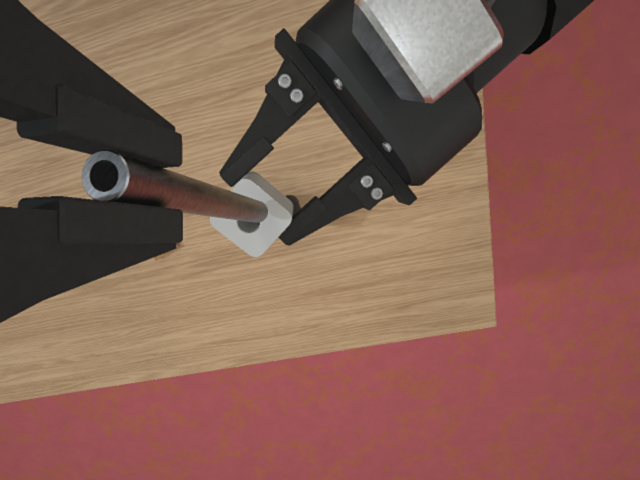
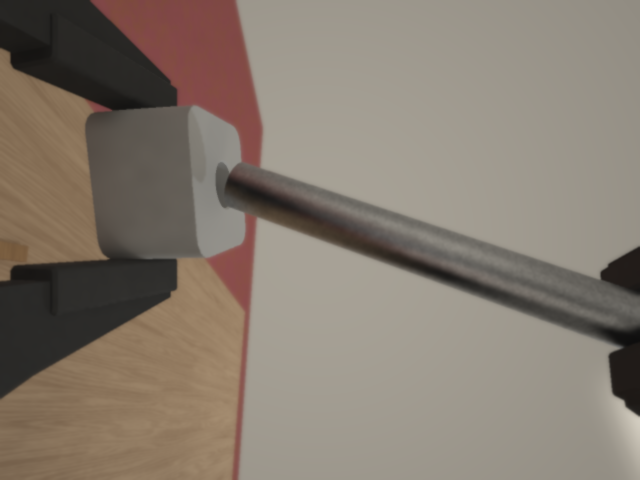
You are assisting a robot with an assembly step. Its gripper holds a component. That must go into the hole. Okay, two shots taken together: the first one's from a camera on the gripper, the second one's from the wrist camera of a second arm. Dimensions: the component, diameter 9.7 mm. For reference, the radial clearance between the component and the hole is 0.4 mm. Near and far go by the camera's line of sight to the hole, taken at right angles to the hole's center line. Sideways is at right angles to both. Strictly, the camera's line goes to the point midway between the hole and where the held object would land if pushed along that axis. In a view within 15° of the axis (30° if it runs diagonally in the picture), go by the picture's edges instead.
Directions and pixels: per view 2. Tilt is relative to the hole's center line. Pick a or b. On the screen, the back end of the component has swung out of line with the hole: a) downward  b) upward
a
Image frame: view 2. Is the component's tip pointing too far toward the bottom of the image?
No
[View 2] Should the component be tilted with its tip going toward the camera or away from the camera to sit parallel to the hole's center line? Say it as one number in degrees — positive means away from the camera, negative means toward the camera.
-9.5
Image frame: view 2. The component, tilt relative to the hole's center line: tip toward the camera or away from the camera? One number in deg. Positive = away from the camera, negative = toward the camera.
+9.5
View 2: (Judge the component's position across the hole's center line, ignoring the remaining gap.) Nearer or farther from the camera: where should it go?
farther
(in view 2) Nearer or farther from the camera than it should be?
nearer
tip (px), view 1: (257, 211)
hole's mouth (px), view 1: (248, 222)
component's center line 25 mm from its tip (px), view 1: (236, 206)
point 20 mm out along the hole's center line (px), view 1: (240, 236)
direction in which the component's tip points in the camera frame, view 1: [0.13, -0.01, 0.99]
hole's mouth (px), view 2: (225, 185)
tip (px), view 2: (237, 185)
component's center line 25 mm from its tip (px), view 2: (352, 224)
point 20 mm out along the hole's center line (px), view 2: (311, 181)
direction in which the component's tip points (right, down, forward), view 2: [-0.92, -0.33, 0.20]
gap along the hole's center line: 5.8 mm
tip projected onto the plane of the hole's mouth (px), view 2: (210, 186)
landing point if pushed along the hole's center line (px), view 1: (259, 208)
